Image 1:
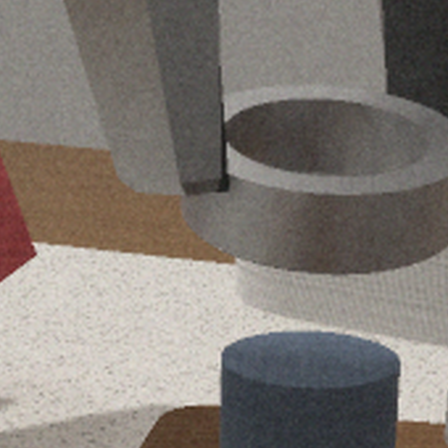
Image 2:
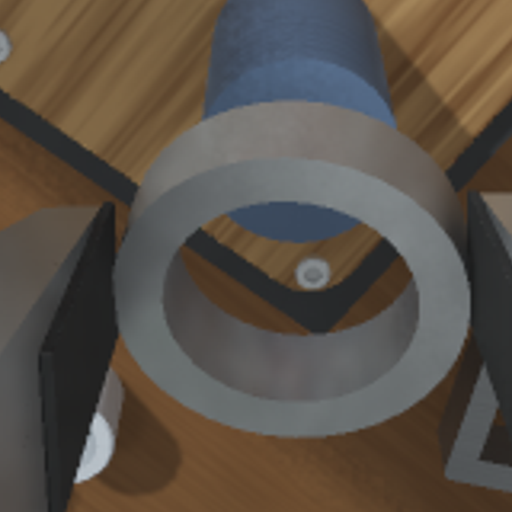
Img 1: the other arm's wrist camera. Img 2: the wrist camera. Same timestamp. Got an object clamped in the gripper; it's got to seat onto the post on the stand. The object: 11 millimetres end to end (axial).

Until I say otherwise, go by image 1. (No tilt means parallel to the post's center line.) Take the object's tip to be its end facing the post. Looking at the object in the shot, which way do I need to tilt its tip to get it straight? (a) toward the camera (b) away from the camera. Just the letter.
a

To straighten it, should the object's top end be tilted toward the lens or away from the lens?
Away from the lens, 11 degrees.

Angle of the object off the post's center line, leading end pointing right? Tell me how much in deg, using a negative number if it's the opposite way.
-2

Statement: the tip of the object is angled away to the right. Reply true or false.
false

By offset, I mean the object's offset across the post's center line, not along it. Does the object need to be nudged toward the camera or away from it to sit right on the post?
Away from it

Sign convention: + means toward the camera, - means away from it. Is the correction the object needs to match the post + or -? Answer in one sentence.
The correction is -.
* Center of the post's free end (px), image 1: x=310, y=357
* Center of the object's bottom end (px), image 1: x=321, y=212
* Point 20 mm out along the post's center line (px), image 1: x=316, y=217
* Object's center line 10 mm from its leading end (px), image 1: x=326, y=142
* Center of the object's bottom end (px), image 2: x=299, y=242
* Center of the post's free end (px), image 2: x=299, y=153
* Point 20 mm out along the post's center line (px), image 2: x=302, y=225
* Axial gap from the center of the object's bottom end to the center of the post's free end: 21.1 mm
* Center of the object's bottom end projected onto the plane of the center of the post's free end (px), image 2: x=296, y=164
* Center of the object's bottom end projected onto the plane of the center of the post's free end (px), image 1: x=315, y=361

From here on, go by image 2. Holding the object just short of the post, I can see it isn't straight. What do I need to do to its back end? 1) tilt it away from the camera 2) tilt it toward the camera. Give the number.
2

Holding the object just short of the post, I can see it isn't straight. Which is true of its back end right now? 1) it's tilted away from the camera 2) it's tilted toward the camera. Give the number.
1

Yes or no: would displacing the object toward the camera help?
Yes

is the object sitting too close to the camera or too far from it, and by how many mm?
too far from the camera, 1.5 mm
